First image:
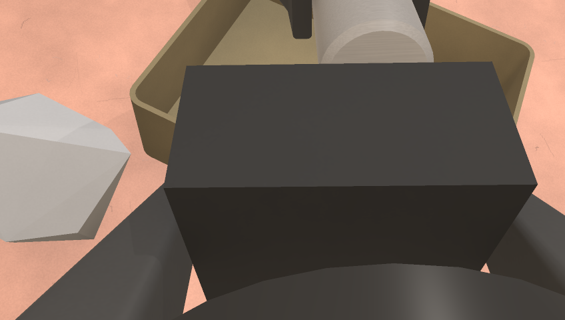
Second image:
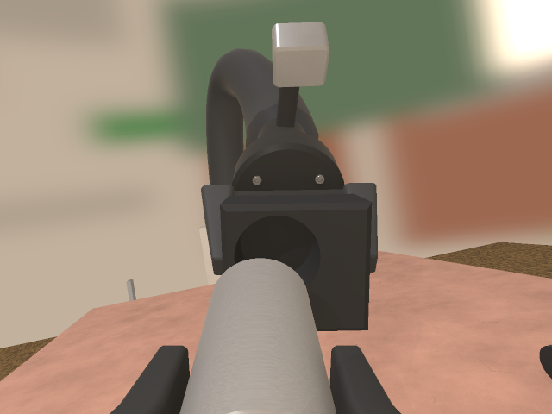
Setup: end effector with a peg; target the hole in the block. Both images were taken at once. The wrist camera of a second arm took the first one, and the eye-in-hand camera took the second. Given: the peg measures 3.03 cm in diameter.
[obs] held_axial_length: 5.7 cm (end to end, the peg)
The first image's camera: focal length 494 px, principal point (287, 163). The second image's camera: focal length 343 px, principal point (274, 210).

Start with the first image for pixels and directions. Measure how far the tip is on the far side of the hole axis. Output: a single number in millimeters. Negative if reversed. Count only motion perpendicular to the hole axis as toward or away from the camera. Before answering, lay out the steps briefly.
The first image: tip at (377, 75), hole at (365, 126)
The second image: tip at (260, 299), hole at (277, 258)
Let g be the gap along the axis, d the offset away from the first image's camera, and s the offset to the right in the first image
s ≈ 4.5 mm
In the first image it looks 12.8 mm out along the axis: 0.75 g - 0.66 d + 0.02 s = 12.8
In the second image it looks 12.6 mm out along the axis: 0.29 g + 0.92 d - 0.24 s = 12.6
Solving: g = 23.5 mm, d = 7.5 mm
Answer: 7.5

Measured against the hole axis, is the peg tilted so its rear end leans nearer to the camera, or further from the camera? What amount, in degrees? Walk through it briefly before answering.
Tip at (377, 75)
30 mm back along its center line: (363, 19)
If it were straight, that would be at (366, 7)
The difference has a component of 10.8 px further from the camera
At about 2.75 px/mm, that's 10.8 / 2.75 = 3.9 mm
Its rear end leans asin(3.9 / 30) = 7° that way, so its tip points nearer to the camera
Answer: further, 7°

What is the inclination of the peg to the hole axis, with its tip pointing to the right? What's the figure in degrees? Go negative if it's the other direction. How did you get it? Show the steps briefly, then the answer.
Tip at (377, 75)
30 mm back along its center line: (363, 19)
If it were straight, that would be at (366, 7)
The difference has a component of 4.9 px to the left
At about 3.36 px/mm, that's 4.9 / 3.36 = 1.5 mm
Its rear end leans asin(1.5 / 30) = 3° that way, so its tip points to the right
Answer: 3

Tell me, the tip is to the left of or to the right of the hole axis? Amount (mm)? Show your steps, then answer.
Tip at (377, 75), hole at (365, 126)
Gap along the axis ≈ 23.4 mm
Pushed straight in, it lands at (387, 143)
Its miss has a component of 20.0 px to the right
Scale that way ≈ 4.42 px/mm
Offset = 20.0 / 4.42 = 4.5 mm
Answer: right, 4.5 mm
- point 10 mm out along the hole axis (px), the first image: (361, 94)
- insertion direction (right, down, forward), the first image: [0.00, 0.79, -0.61]
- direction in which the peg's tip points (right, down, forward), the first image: [0.01, 0.70, -0.71]
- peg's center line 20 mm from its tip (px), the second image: (259, 340)
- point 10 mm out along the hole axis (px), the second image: (277, 266)
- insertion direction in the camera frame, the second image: [-0.01, -0.16, 0.99]
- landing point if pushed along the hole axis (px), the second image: (262, 273)

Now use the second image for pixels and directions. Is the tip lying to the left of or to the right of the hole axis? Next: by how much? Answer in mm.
left, 5.8 mm
